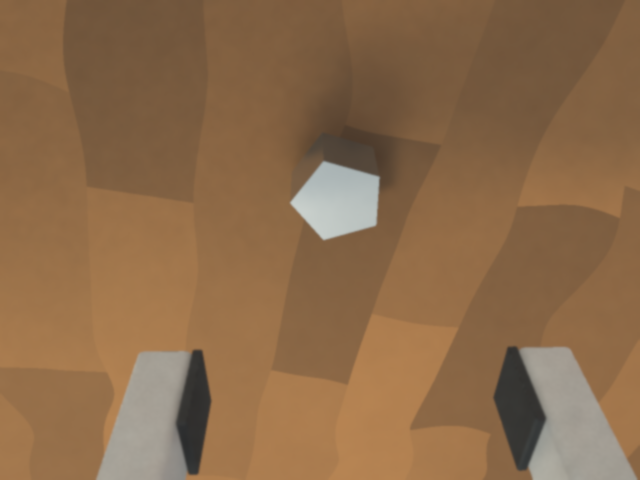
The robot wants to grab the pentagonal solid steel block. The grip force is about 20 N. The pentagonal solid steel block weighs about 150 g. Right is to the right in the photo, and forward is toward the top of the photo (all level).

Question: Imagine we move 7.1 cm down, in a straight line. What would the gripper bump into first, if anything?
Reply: Nothing

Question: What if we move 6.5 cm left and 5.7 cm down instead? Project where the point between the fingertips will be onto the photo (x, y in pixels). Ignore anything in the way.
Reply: (151, 244)

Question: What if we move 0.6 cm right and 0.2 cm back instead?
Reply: (376, 379)

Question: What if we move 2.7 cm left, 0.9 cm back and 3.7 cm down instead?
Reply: (259, 303)

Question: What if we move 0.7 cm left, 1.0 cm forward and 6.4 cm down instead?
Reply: (321, 208)

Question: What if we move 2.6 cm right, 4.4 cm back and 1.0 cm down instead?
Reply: (428, 440)

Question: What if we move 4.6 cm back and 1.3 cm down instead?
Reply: (346, 437)
